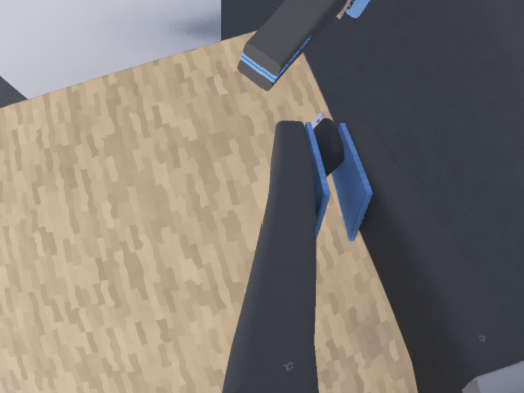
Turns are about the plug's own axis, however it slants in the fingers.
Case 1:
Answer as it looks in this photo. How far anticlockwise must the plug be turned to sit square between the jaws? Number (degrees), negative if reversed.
31.4

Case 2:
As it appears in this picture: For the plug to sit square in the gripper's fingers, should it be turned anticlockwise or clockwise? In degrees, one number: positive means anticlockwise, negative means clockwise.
31.4

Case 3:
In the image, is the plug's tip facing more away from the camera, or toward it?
away

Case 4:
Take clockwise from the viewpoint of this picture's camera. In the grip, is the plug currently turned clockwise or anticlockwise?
clockwise
